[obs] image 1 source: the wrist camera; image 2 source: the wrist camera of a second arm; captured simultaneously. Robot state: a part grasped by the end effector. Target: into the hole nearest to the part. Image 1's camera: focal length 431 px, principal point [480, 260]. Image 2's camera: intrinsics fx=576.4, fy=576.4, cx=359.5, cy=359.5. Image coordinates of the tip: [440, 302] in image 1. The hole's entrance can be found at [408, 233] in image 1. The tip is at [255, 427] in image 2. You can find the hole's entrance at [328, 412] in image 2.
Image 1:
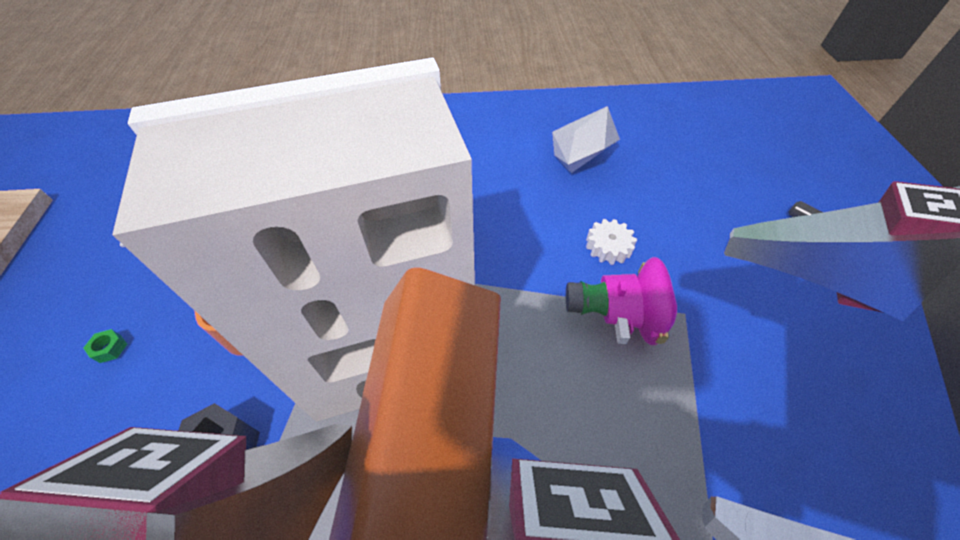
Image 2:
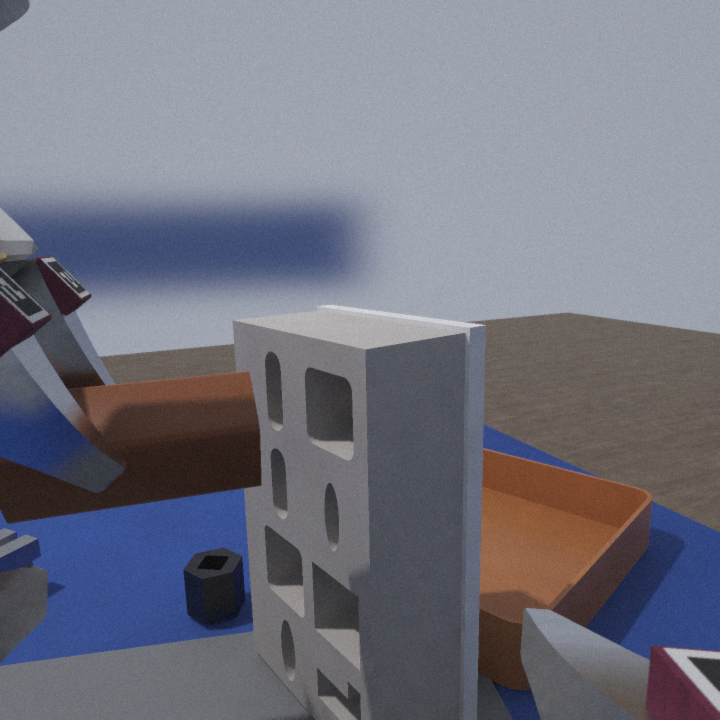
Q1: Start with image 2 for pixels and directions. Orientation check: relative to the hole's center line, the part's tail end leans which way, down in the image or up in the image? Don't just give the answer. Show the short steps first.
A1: Tip at [255, 427]
50 mm back along its center line: [72, 450]
If it were straight, that would be at [72, 470]
The difference has a component of 20.8 px up in the image
At about 3.83 px/mm, that's 20.8 / 3.83 = 5.4 mm
Its tail end leans asin(5.4 / 50) = 6° that way, so its tip points down in the image
Final answer: up

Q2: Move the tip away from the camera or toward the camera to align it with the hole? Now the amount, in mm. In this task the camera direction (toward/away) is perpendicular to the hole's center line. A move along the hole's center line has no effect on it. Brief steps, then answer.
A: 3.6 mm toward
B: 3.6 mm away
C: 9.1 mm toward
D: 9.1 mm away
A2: Image 2: tip at [255, 427], hole at [328, 412]
Image 1: tip at [440, 302], hole at [408, 233]
Let g be the gap along the axis, d the offset away from image 2's camera, and s the offset downward in image 2
s ≈ -0.6 mm
In image 2 it looks 22.1 mm out along the axis: 0.85 g + 0.53 d = 22.1
In image 1 it looks 3.2 mm across the axis (right is positive): -0.95 d + 0.3 s = 3.2
Solving: g = 28.2 mm, d = -3.6 mm
Final answer: B

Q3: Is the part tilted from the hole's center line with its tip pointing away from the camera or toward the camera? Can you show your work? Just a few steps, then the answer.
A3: If it were straight, the part would be seen about 65° from end-on
It's seen about 86° from end-on
Its tail end leans 86 - 65 = 21° away from the camera, so its tip points toward the camera
Final answer: toward

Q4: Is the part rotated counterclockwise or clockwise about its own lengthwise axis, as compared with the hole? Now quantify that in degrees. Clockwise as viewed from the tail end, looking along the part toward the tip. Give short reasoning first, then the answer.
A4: Across its tip, its midline runs from [250, 398] to [261, 461]
Matched to the hole, that would run from [251, 415] to [259, 442]
So it's rolled about 27° clockwise
Final answer: clockwise, 27°

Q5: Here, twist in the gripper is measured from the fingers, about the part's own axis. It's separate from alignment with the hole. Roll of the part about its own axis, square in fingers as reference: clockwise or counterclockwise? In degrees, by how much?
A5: clockwise, 27°
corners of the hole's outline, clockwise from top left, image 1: [354, 213], [448, 192], [453, 249], [374, 269]
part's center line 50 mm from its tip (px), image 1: [409, 511]
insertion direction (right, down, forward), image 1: [-0.30, -0.77, 0.56]
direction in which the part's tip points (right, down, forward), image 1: [0.08, -0.82, 0.57]
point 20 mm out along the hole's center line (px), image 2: [275, 425]
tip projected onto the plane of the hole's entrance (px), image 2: [333, 409]
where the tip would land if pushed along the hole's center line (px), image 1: [418, 227]

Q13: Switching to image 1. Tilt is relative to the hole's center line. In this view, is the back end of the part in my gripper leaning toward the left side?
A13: Yes
